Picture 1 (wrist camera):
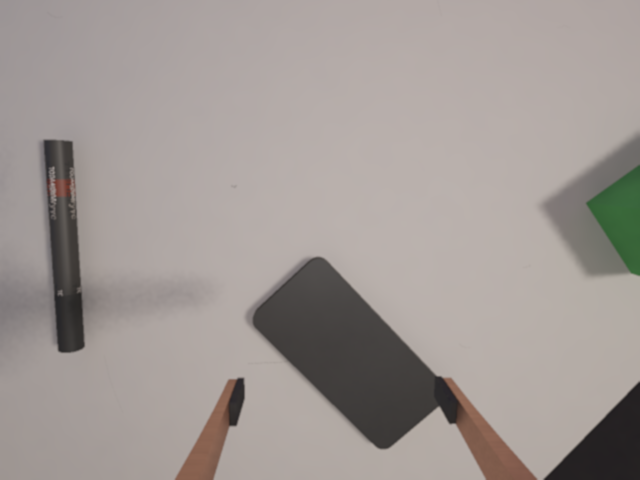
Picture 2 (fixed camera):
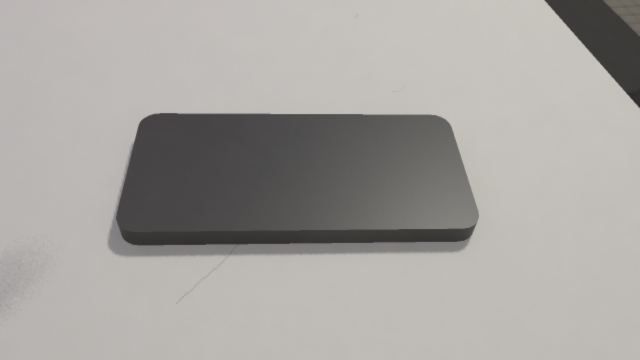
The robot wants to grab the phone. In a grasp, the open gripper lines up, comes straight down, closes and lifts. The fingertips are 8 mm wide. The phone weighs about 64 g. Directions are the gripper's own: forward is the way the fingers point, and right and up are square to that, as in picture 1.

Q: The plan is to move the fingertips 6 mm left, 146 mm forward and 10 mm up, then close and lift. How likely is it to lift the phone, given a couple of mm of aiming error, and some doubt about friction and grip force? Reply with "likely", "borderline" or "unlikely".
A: unlikely

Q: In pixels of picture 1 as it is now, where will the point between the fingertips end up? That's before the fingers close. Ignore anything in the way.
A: (316, 266)

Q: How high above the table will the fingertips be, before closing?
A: 6 mm

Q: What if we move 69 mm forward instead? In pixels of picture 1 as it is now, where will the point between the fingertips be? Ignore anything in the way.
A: (330, 318)

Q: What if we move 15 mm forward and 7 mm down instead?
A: (337, 384)

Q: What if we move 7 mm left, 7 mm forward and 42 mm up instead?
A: (318, 263)
